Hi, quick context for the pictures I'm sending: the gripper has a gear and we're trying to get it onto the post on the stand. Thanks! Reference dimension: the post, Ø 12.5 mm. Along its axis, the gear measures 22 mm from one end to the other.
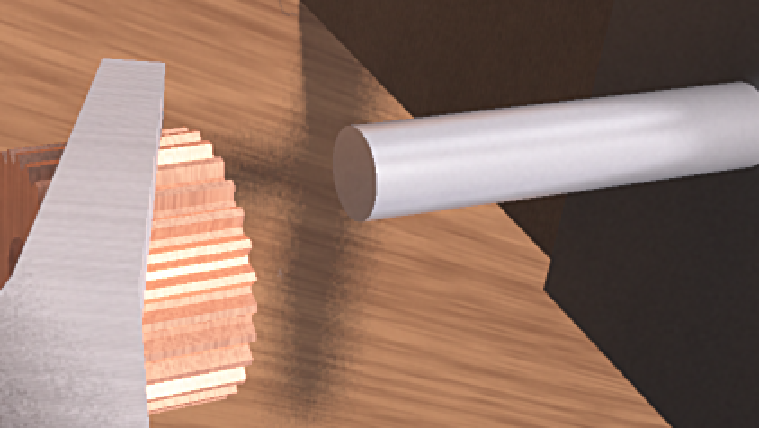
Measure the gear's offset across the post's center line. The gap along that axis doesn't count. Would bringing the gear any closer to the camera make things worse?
Yes
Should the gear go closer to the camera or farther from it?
Farther
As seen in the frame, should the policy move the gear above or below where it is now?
Above
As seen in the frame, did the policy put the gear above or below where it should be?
Below
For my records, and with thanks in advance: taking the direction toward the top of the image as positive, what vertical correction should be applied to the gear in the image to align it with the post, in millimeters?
+8.3 mm
